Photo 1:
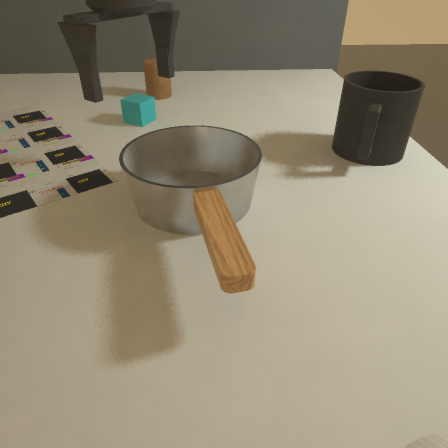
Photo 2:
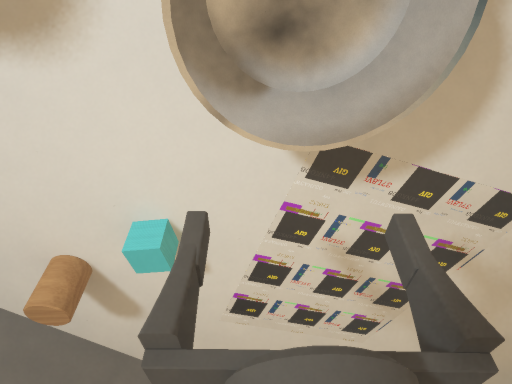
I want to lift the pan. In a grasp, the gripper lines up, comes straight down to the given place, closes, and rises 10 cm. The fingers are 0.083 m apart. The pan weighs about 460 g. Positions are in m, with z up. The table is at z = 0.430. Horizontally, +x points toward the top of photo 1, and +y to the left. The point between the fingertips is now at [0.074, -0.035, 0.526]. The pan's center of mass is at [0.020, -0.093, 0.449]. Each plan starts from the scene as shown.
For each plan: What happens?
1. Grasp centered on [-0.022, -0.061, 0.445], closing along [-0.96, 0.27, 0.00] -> It swings in the fingers, since they grip too far from its center of mass.
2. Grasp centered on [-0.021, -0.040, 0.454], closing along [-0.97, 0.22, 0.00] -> It swings in the fingers, since they grip too far from its center of mass.
